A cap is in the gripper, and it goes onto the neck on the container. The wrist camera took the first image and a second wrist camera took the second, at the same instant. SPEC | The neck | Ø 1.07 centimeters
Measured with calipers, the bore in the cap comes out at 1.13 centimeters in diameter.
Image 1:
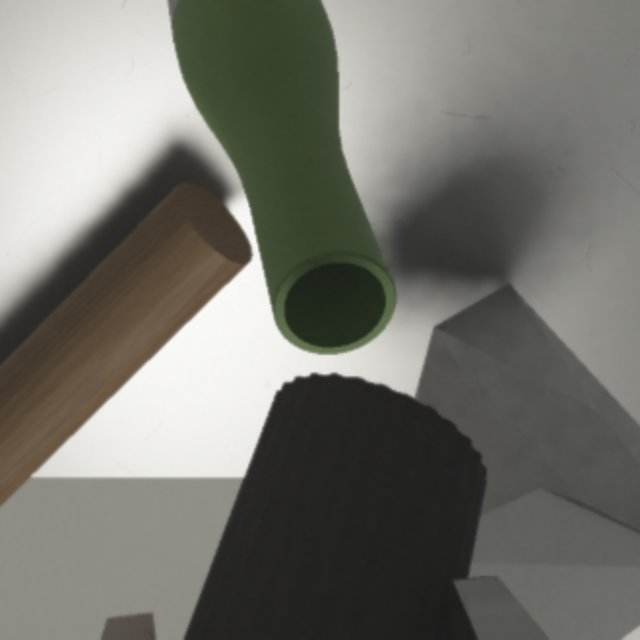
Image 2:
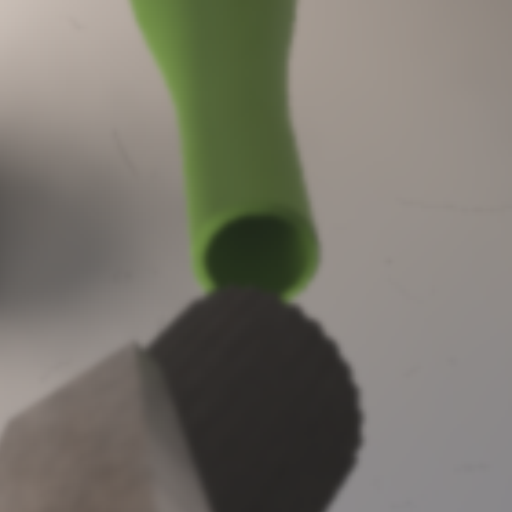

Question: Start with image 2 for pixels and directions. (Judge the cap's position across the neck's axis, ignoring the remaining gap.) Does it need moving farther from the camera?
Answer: No.
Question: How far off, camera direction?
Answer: 1.0 mm too far from the camera.
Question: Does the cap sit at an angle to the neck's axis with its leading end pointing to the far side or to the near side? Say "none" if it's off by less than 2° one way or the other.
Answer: Far side
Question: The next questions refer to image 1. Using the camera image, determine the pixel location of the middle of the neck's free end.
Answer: [335, 305]
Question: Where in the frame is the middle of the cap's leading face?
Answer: [376, 441]
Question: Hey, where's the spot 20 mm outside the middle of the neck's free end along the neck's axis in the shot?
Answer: [397, 507]
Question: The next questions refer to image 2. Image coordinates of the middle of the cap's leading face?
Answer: [261, 394]
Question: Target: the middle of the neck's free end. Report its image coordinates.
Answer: [256, 258]
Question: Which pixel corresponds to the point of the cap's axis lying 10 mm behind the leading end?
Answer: [200, 469]
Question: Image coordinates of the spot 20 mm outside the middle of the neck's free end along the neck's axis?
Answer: [288, 461]
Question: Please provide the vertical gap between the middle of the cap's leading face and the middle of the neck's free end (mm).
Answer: 13.0
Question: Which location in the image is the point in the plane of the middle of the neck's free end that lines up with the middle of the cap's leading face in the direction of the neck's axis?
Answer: [243, 270]
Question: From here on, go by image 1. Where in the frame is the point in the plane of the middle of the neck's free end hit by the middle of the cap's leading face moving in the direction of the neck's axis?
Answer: [338, 320]
